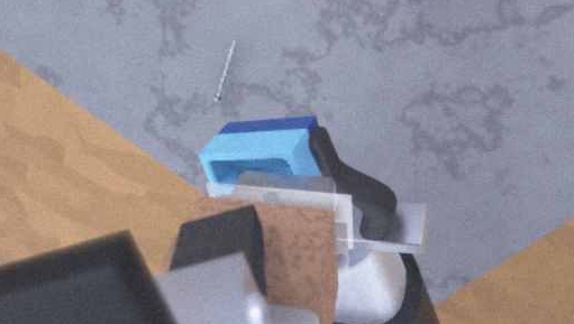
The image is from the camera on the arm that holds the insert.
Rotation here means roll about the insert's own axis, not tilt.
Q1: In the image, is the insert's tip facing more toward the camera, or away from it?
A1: Away
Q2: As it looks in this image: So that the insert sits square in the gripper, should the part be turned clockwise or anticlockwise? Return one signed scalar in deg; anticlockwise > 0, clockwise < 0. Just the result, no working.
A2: +12
